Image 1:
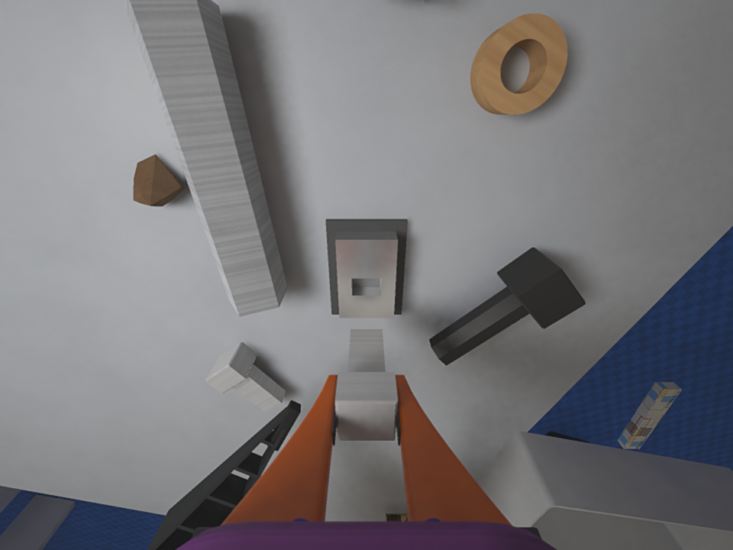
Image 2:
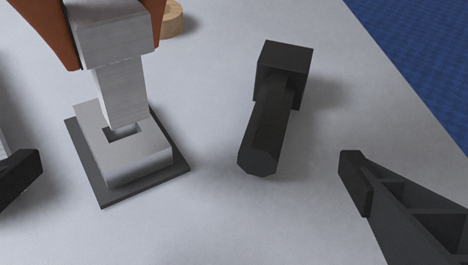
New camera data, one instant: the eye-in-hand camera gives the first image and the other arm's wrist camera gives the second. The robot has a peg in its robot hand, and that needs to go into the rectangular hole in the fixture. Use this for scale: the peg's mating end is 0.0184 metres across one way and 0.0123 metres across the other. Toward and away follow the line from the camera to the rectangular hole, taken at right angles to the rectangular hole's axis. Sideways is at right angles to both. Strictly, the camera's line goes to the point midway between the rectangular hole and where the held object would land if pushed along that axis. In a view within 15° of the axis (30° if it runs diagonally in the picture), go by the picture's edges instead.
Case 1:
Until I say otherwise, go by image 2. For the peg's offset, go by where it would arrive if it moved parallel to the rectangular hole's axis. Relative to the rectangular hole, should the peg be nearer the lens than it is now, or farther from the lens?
Farther
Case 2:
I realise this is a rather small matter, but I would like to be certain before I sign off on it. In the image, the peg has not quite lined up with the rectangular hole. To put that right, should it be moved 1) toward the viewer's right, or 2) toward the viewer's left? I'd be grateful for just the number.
2
